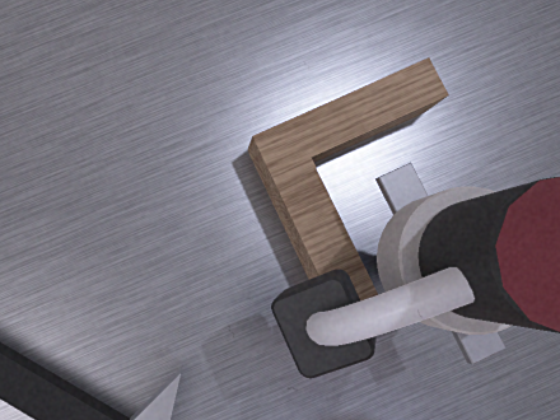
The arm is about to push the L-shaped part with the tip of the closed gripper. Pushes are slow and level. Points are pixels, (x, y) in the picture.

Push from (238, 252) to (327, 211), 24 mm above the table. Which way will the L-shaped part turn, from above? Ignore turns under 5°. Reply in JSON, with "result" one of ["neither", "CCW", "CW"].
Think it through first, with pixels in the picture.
In the picture, it goes mostly right.
The center of mass is at (332, 173).
The push's line passes below the center of mass.
Pushing right, below the center of mass, turns it counterclockwise.
Answer: {"result": "CCW"}
